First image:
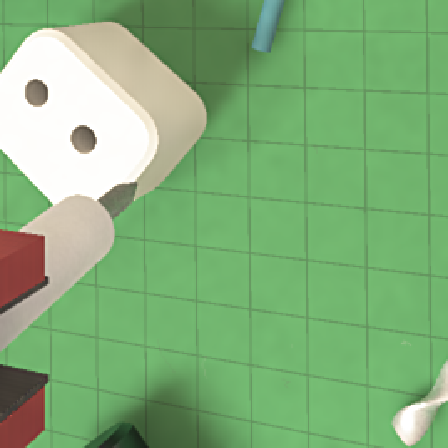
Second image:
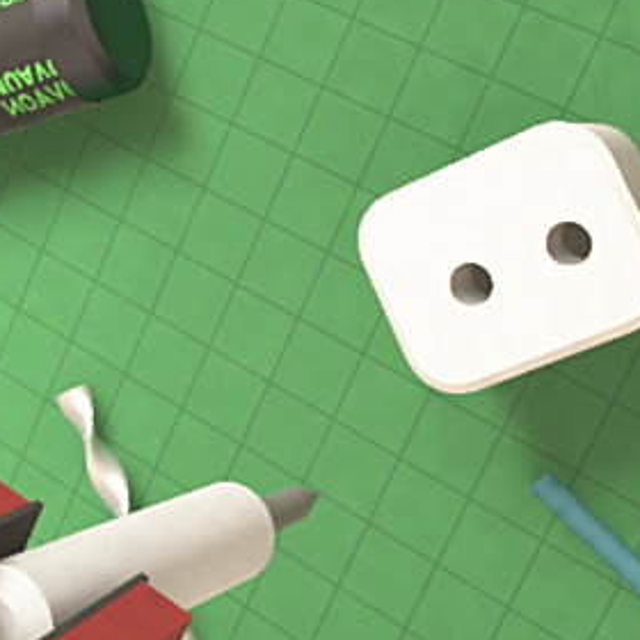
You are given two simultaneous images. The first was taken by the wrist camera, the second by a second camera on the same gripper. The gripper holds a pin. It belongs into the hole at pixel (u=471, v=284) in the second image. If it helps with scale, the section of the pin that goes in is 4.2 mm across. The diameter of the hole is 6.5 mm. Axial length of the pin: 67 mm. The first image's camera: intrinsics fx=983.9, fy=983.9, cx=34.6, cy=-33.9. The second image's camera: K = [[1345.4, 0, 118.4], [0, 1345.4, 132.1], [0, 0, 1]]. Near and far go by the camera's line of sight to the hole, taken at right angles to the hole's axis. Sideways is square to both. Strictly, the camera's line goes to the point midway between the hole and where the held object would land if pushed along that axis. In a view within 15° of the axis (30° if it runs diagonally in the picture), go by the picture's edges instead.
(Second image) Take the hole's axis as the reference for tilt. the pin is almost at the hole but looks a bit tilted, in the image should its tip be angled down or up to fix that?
its tip should be angled up.
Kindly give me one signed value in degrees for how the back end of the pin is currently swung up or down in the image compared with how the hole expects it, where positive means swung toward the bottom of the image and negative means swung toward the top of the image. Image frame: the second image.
-5.3°
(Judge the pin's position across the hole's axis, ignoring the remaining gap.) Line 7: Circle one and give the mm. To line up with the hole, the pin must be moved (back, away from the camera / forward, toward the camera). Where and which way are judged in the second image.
Forward, toward the camera, 22.9 mm
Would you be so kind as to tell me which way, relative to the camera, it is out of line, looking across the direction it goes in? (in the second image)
Away from the camera
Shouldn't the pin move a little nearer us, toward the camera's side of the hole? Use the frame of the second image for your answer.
Yes
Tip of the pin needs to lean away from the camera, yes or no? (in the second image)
Yes
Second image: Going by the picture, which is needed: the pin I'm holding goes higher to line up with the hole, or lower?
higher
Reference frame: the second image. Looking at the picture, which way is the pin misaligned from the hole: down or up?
Down
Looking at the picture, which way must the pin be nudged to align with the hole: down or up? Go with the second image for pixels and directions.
Up
